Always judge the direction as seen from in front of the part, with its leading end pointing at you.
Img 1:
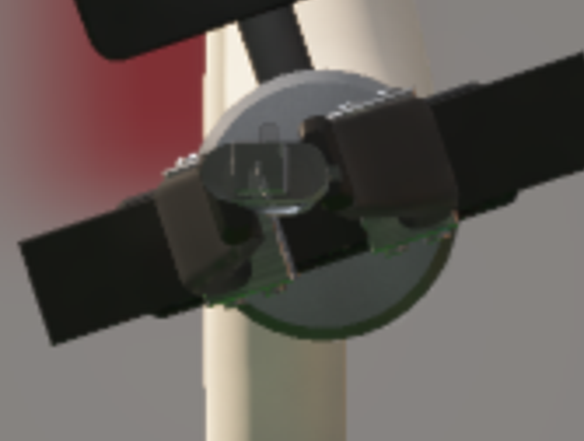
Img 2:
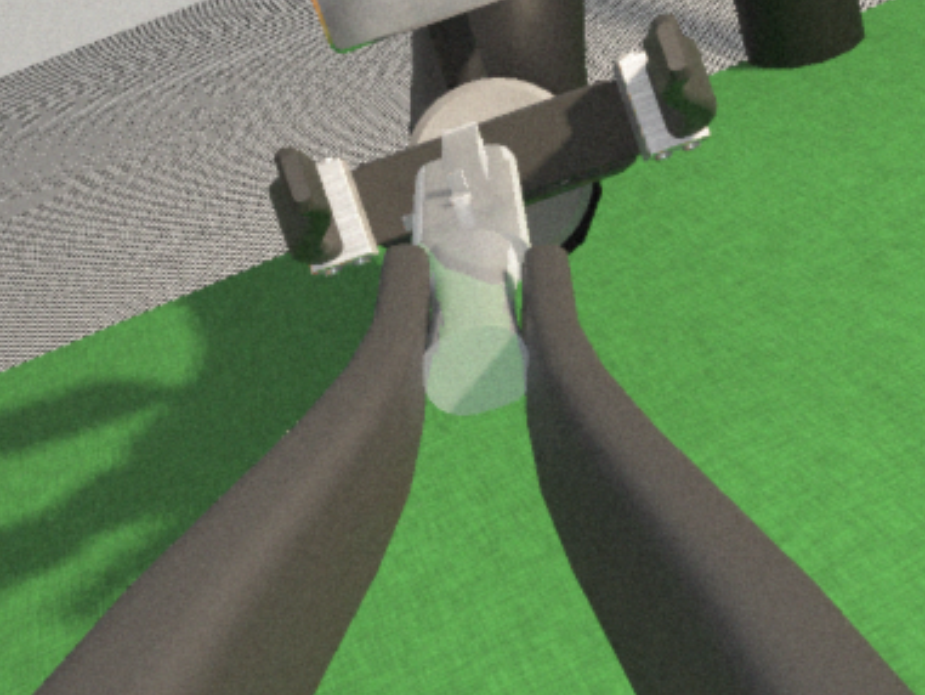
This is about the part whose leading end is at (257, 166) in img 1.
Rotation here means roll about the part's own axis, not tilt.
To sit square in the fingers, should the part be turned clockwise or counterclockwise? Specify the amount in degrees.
17° counterclockwise
